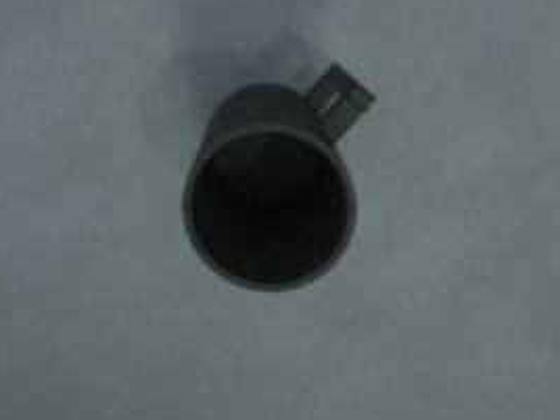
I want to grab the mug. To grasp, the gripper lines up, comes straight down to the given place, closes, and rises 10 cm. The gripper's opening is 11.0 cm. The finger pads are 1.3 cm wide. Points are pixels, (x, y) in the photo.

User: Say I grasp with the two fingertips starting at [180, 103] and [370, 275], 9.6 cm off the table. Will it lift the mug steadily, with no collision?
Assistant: Yes
